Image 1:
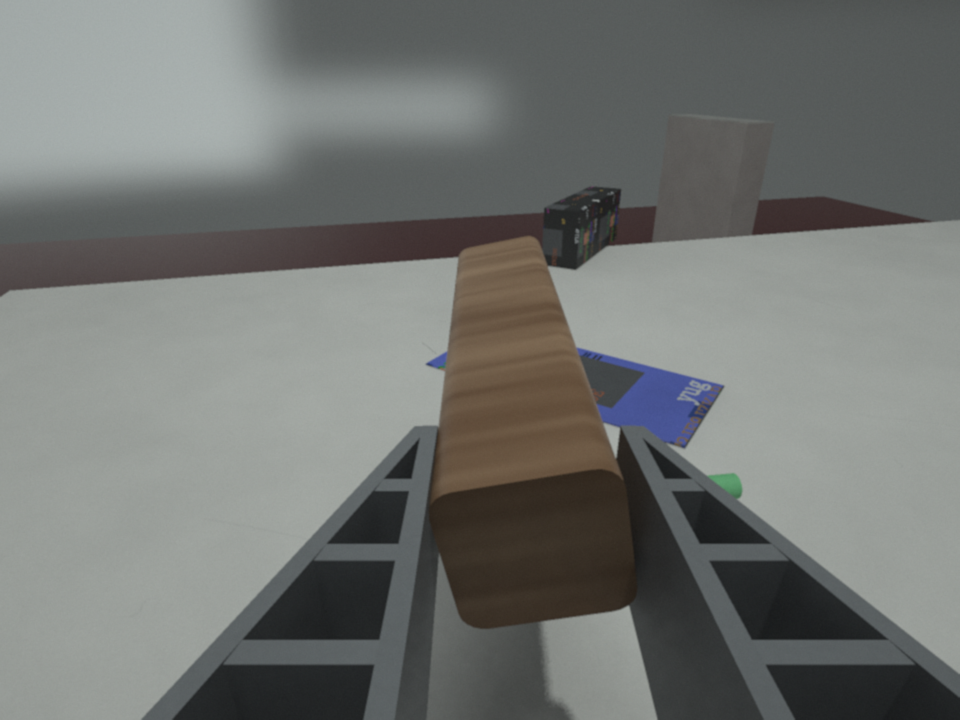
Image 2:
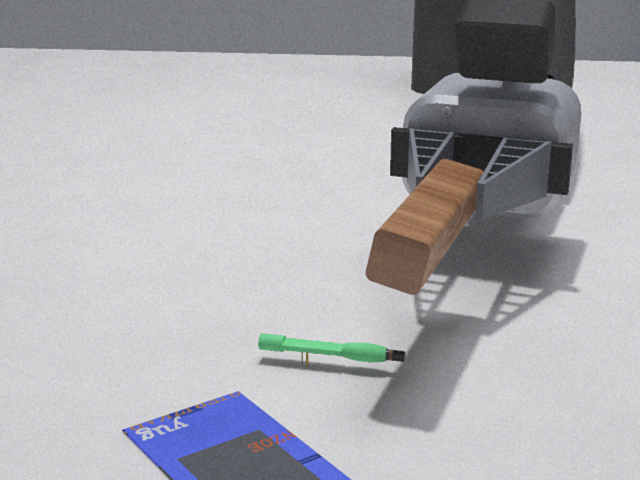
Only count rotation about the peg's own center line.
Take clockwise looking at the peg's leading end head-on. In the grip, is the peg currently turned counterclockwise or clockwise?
Clockwise
